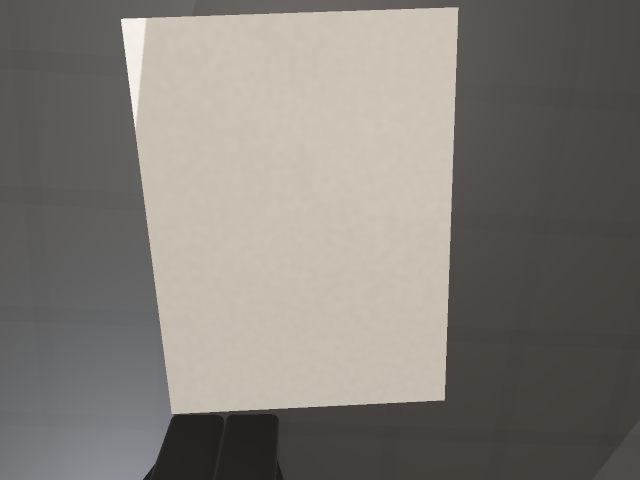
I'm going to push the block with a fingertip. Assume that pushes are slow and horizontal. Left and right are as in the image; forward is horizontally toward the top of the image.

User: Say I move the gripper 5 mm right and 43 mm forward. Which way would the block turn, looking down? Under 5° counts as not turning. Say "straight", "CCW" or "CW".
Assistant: CW
